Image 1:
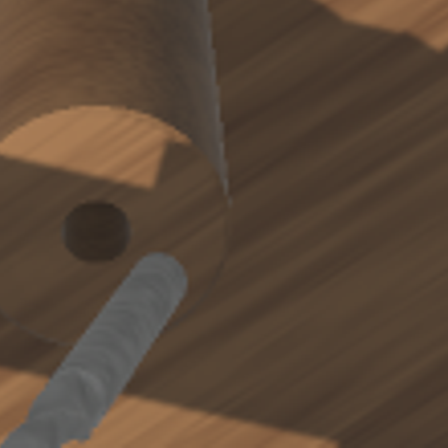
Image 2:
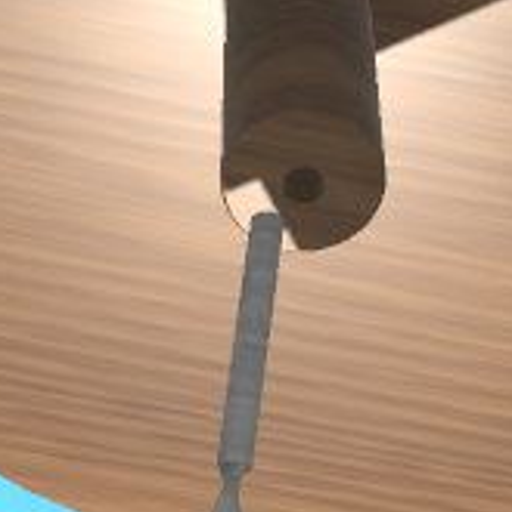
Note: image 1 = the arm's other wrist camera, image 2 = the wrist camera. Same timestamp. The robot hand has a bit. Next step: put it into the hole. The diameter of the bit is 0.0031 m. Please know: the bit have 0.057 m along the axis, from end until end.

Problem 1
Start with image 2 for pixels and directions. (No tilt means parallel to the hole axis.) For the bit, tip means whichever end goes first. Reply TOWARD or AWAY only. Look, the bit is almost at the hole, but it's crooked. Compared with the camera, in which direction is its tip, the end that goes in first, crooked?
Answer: TOWARD
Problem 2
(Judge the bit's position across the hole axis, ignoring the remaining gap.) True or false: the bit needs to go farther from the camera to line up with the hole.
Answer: True
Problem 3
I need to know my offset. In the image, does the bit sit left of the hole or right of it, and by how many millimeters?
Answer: Left of it, 3.4 mm
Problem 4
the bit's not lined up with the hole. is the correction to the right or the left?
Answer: to the right
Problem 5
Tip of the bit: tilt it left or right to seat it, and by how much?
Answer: Left by 7°
